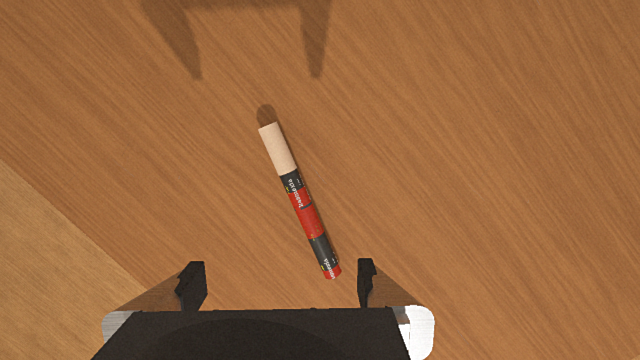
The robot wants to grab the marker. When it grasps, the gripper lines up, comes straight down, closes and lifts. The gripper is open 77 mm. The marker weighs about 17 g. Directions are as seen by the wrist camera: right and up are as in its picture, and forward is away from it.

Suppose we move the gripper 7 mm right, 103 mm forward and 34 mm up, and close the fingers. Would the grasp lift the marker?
Yes

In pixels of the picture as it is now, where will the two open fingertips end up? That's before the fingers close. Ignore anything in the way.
[259, 199] and [350, 197]

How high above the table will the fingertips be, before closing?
6 mm
